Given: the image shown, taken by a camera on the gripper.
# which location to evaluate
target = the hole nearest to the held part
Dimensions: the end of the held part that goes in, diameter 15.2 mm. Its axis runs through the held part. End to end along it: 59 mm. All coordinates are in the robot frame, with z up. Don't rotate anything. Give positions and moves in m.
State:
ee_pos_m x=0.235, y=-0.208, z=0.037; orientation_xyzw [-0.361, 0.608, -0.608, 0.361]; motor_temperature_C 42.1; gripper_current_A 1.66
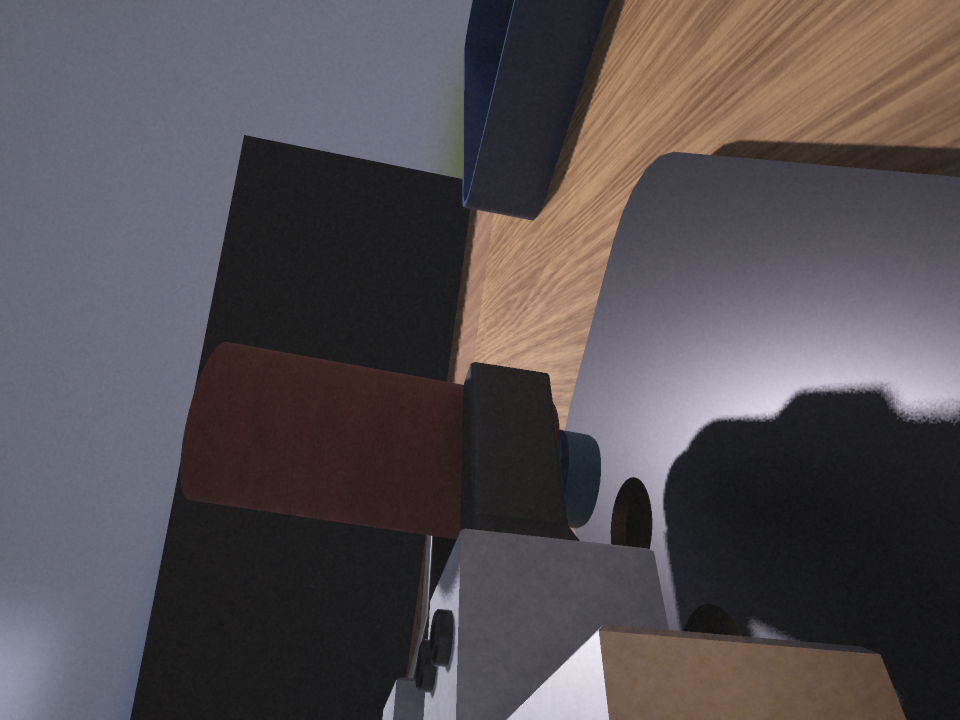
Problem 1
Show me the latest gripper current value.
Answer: 1.66 A
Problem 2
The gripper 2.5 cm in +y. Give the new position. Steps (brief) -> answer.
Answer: Now at x=0.235, y=-0.208, z=0.037
Move by x=0.000, y=0.025, z=0.000
x: 0.235 + 0.000 = 0.235
y: -0.208 + 0.025 = -0.183
z: 0.037 + 0.000 = 0.037
Answer: x=0.235, y=-0.183, z=0.037
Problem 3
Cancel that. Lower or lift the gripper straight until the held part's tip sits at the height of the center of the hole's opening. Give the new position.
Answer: x=0.235, y=-0.208, z=0.026
